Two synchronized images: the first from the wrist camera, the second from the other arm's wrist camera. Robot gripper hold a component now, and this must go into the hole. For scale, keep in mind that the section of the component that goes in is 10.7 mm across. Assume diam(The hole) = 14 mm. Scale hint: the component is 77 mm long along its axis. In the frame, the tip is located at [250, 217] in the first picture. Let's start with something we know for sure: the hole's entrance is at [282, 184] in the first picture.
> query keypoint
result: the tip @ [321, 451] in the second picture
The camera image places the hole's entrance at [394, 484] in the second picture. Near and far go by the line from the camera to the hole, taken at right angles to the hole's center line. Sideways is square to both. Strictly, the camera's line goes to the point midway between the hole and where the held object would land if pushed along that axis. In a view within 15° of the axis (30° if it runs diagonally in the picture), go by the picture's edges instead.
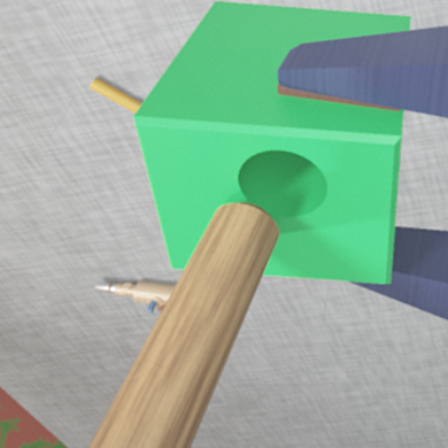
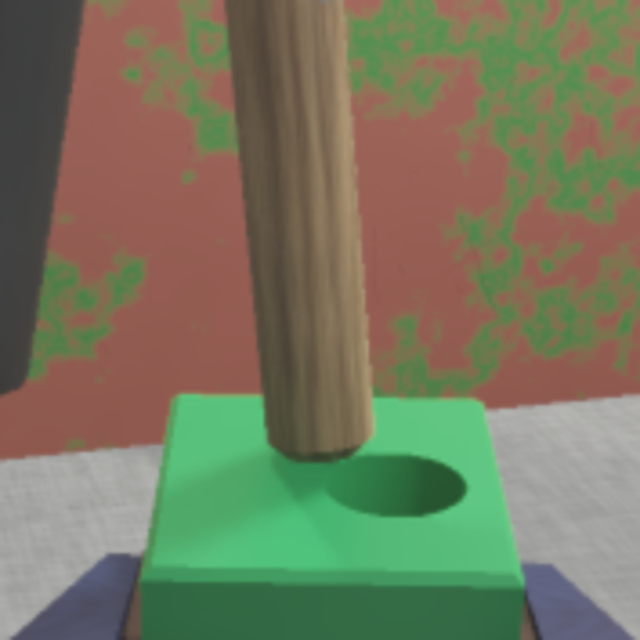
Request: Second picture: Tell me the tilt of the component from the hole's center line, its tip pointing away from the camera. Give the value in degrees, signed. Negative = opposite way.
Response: -7
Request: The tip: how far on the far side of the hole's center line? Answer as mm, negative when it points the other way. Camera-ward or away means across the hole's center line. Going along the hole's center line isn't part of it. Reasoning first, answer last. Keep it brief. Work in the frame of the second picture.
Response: The second picture: tip at [321, 451], hole at [394, 484]
The first picture: tip at [250, 217], hole at [282, 184]
Let g be the gap along the axis, d the offset away from the second picture's camera, and s the offset to the right in the second picture
s ≈ -7.3 mm
In the second picture it looks 2.9 mm out along the axis: 0.9 g + 0.44 d + 0.01 s = 2.9
In the first picture it looks -3.3 mm across the axis (right is positive): -0.97 d - 0.23 s = -3.3
Solving: g = 0.8 mm, d = 5.1 mm
Answer: +5.1
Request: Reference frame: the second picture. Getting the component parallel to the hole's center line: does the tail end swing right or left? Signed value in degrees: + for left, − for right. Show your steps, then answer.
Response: Tip at [321, 451]
30 mm back along its center line: [295, 144]
If it were straight, that would be at [329, 152]
The difference has a component of 35.4 px left
At about 10.89 px/mm, that's 35.4 / 10.89 = 3.3 mm
Its tail end leans asin(3.3 / 30) = 6° that way, so its tip points right
Answer: -6
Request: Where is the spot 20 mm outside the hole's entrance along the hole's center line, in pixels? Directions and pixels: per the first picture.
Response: [250, 289]
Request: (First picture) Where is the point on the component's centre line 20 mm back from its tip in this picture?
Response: [196, 330]
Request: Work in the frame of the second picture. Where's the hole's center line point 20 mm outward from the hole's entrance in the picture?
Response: [404, 286]
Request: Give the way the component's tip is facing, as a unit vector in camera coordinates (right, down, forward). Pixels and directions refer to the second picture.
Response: [0.09, 0.94, 0.34]
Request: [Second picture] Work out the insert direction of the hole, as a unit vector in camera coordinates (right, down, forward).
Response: [-0.02, 0.89, 0.46]
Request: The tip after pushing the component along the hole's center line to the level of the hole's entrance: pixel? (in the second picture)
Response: [321, 458]
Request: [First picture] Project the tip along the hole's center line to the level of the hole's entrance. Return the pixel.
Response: [251, 214]
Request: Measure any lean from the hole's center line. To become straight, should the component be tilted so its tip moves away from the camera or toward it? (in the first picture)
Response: It should be tilted so its tip moves away from the camera.
